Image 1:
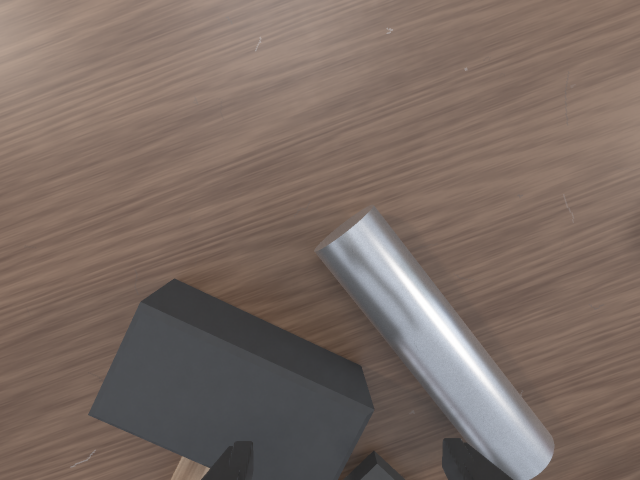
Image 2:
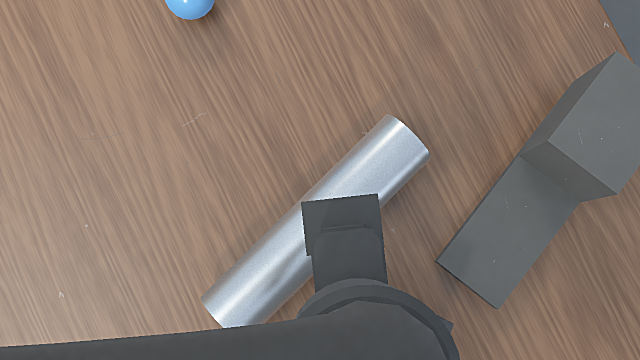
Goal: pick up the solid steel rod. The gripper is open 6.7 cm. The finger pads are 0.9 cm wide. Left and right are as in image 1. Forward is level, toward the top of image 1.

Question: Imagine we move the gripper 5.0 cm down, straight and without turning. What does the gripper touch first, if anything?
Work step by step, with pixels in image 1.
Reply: Path of the gripper's tip: [348, 454] to [338, 391]
Height above the table: 9.8 cm to 4.8 cm
After 4.1 cm, a finger hits the mallet at [261, 390].
Answer: The mallet

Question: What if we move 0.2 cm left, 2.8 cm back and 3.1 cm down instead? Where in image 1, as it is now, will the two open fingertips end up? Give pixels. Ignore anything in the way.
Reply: [257, 476] and [413, 473]
